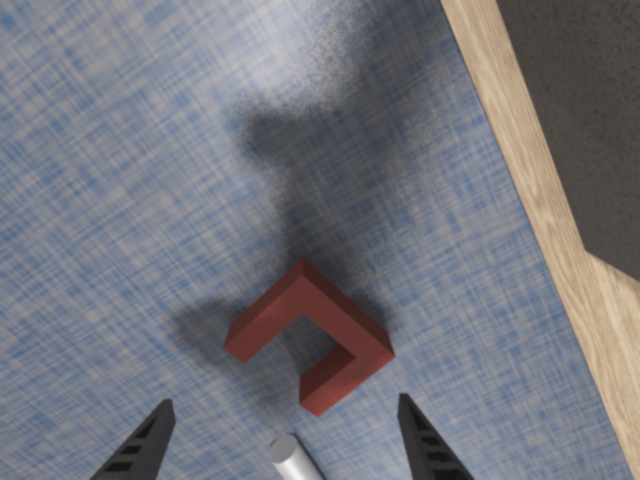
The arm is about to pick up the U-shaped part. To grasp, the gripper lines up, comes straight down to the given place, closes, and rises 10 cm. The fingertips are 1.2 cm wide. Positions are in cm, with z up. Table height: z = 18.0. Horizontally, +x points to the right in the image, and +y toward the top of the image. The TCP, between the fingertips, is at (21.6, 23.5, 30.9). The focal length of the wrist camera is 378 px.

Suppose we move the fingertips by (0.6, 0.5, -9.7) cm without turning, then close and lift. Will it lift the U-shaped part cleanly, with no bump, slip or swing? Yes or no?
No

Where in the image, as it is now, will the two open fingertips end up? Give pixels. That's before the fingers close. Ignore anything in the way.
(233, 283) and (374, 280)

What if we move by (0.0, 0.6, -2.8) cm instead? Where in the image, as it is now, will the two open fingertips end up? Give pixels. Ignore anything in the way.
(192, 352) and (385, 348)

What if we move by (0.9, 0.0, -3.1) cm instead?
(214, 359) and (402, 355)
